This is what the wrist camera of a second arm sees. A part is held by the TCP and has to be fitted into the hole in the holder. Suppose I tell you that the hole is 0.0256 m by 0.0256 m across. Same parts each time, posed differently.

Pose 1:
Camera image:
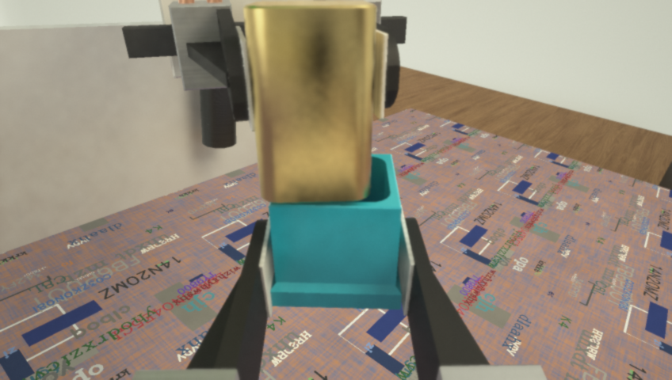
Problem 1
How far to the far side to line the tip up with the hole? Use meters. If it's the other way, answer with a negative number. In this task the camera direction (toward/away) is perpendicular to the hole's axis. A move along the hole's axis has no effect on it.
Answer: 0.003

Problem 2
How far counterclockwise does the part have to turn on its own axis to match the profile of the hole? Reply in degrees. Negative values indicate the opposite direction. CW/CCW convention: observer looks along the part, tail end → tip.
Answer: -5

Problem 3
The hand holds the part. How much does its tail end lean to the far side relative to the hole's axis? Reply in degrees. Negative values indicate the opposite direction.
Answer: 2

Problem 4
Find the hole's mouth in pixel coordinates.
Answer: (337, 176)

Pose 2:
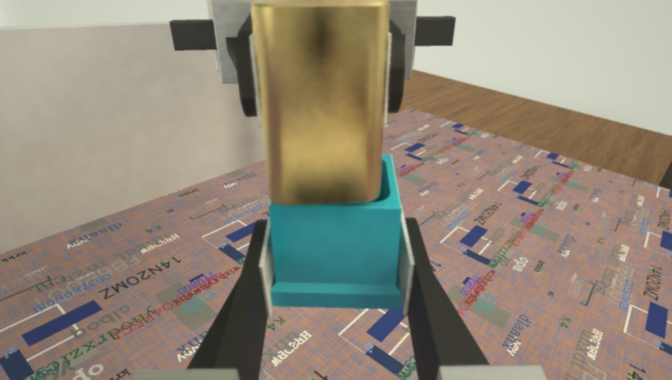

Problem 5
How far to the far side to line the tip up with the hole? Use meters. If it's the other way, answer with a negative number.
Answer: 0.005

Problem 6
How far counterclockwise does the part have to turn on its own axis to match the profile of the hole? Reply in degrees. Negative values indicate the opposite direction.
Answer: -6

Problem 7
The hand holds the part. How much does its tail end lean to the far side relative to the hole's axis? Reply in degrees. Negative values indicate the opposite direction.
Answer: 0

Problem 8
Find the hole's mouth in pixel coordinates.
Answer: (337, 176)
